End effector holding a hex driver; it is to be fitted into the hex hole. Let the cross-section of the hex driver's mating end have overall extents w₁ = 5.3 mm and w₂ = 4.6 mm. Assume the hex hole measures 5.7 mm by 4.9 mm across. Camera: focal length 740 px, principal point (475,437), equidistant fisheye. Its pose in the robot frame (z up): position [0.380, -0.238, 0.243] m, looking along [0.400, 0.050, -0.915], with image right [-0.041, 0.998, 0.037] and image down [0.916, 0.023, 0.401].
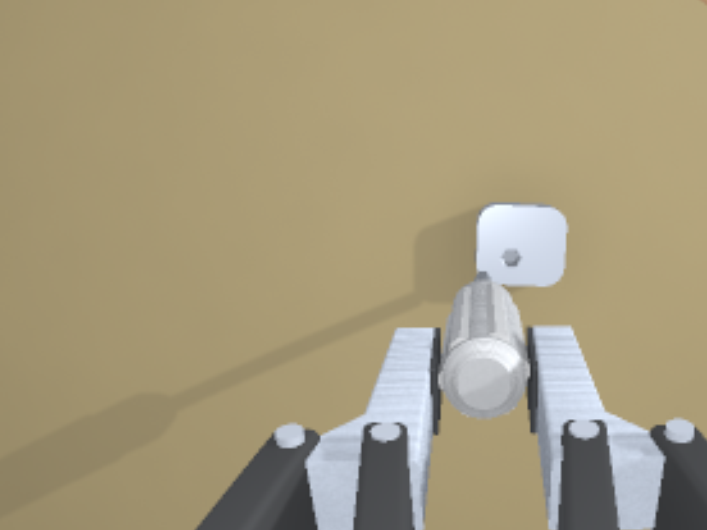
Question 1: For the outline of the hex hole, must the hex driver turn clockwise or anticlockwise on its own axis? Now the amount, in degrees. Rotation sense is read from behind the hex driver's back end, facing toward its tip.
Can't tell exactly from this view: probably between 17° clockwise and 20° anticlockwise. A closer look or another angle would help.
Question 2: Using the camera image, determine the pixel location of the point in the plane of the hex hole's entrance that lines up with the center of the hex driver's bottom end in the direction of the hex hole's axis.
(482,278)
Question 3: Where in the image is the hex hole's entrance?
(511,258)
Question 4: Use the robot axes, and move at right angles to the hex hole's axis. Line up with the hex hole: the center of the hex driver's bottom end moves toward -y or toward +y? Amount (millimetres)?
+y, 8.8 mm
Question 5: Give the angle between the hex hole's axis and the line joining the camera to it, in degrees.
11°
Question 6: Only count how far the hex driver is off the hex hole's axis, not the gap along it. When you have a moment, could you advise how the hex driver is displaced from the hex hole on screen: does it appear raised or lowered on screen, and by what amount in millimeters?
Lowered, 6.6 mm
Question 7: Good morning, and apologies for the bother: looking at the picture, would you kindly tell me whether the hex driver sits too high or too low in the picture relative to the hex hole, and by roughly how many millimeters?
Too low, by 6.6 mm
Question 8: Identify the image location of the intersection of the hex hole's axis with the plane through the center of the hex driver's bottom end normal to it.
(511,258)
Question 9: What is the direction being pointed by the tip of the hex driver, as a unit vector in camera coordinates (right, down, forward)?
[0.01, -0.40, 0.92]
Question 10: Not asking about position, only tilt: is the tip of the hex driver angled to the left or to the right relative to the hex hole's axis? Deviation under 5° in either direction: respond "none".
none
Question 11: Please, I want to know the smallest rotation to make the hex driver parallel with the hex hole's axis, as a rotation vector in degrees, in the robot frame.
[-2, 0, 0]
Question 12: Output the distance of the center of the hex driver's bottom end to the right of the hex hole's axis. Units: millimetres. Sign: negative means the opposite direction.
-9.1
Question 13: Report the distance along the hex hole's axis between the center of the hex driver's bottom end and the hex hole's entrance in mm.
Can't tell exactly from nearly end-on: about 0 to 12 mm. A look from the side would help.
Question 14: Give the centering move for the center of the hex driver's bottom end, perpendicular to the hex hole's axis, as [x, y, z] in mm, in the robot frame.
[-6.9, 8.8, 0.0]
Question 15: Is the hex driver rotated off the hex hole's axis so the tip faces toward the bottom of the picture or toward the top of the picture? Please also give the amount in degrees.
0°
